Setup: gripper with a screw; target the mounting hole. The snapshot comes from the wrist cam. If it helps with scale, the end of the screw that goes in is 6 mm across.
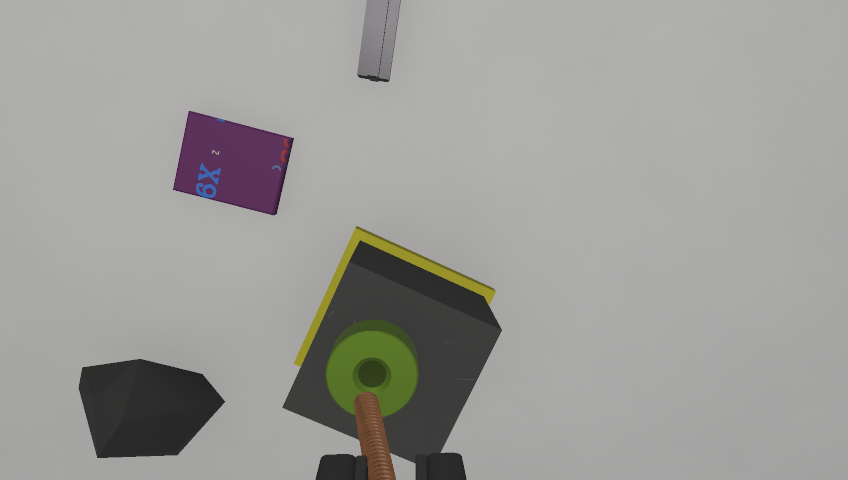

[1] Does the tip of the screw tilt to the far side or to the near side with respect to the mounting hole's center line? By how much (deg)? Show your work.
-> Tip at (365, 401)
20 mm back along its center line: (376, 456)
If it were straight, that would be at (359, 443)
The difference has a component of 12.3 px to the far side
At about 4.56 px/mm, that's 12.3 / 4.56 = 2.7 mm
Its tail end leans asin(2.7 / 20) = 8° that way, so its tip points to the near side
=> near side, 8°

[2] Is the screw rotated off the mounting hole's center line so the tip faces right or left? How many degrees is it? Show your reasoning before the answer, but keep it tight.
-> Tip at (365, 401)
20 mm back along its center line: (376, 456)
If it were straight, that would be at (359, 443)
The difference has a component of 19.2 px right
At about 4.88 px/mm, that's 19.2 / 4.88 = 3.9 mm
Its tail end leans asin(3.9 / 20) = 11° that way, so its tip points left
=> left, 11°

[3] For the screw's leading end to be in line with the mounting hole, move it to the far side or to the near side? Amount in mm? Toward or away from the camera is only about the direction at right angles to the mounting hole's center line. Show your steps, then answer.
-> Tip at (365, 401), mounting hole at (371, 375)
Gap along the axis ≈ 7.8 mm
Pushed straight in, it lands at (367, 388)
Its miss has a component of 12.9 px to the far side
Scale that way ≈ 3.79 px/mm
Offset = 12.9 / 3.79 = 3.4 mm
=> near side, 3.4 mm
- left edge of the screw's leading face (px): (353, 401)
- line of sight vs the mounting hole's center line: 22°
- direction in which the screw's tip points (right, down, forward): [-0.20, -0.31, 0.93]
